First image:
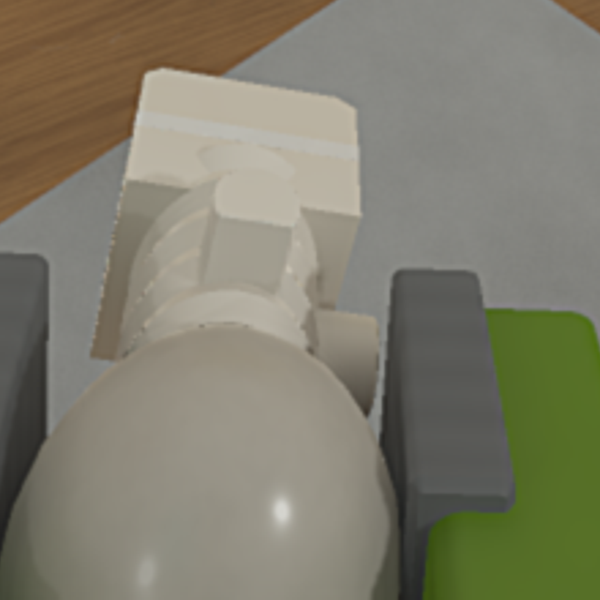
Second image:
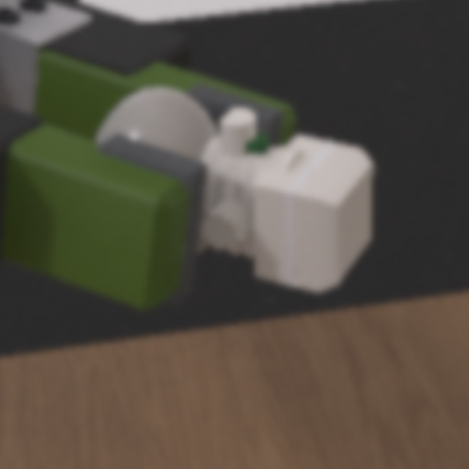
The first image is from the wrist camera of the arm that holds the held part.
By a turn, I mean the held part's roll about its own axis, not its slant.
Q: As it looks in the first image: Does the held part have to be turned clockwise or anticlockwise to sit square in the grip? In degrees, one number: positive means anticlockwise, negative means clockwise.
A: 9
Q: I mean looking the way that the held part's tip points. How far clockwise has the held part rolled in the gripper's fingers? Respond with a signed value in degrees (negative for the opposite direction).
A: 9
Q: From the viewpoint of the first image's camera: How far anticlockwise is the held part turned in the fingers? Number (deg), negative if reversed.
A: -9
